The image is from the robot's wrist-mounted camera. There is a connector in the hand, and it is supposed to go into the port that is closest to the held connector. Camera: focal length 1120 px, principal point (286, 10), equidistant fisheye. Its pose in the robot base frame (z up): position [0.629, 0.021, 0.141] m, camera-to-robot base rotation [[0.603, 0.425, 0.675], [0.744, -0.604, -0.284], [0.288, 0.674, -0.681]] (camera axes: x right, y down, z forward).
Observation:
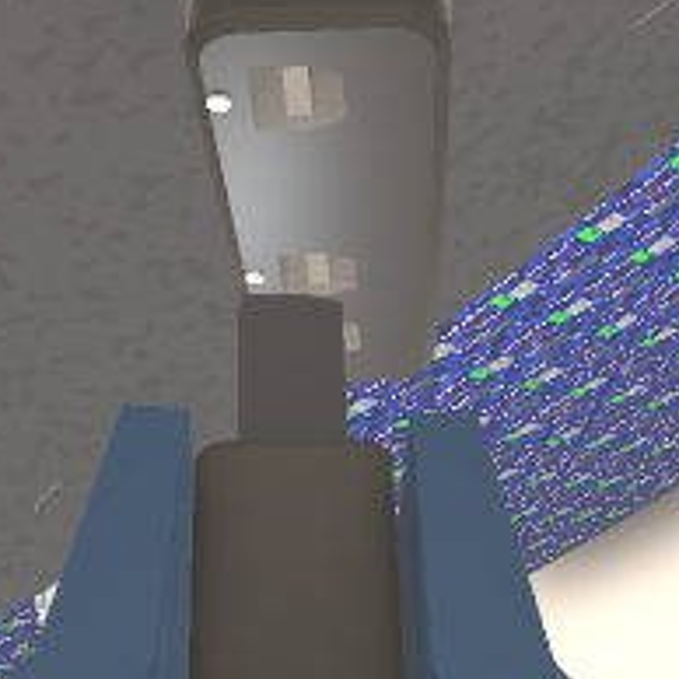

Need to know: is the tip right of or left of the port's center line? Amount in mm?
Left, 0.1 mm
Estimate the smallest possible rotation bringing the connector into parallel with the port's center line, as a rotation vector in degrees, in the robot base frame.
[2, -1, 0]
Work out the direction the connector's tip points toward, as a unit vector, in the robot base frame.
[0.15, 0.23, -0.96]
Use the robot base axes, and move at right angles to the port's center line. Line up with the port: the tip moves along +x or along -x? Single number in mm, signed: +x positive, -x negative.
+0.5
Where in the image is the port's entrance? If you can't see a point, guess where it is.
(297, 98)
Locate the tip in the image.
(290, 318)
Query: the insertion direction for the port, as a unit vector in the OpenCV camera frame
[0.02, -0.72, 0.69]
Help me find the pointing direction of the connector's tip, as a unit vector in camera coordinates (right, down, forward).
[-0.01, -0.72, 0.69]
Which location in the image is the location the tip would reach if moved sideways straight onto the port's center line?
(291, 322)
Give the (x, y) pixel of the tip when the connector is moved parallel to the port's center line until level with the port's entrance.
(296, 93)
